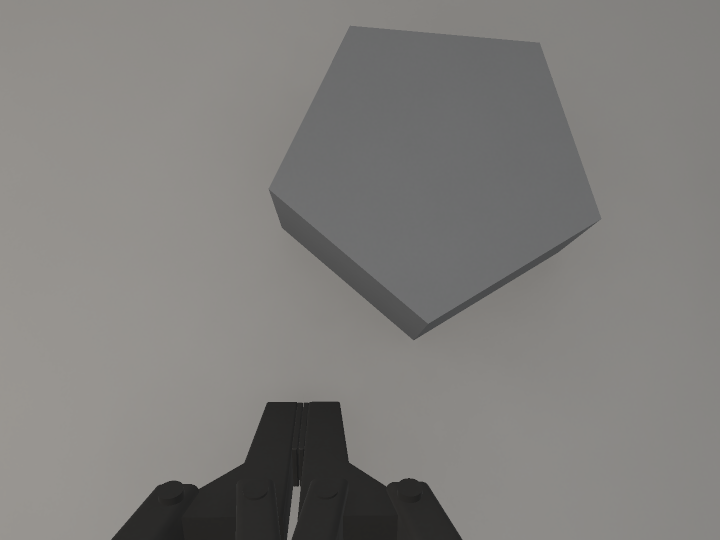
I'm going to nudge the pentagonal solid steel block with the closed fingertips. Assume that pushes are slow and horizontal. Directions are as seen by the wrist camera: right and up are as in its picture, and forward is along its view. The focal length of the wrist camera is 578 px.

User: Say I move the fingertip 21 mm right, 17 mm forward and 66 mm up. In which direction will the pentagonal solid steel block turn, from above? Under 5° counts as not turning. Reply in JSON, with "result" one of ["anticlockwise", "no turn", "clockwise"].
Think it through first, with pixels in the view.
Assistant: The push goes from (303, 420) to (391, 152).
In the view, it goes mostly up.
The center of mass is at (429, 178). Projected to the push's height, it's at (425, 191).
The push's line passes left of the center of mass.
Pushing up, left of the center of mass, turns it clockwise.
Answer: {"result": "clockwise"}
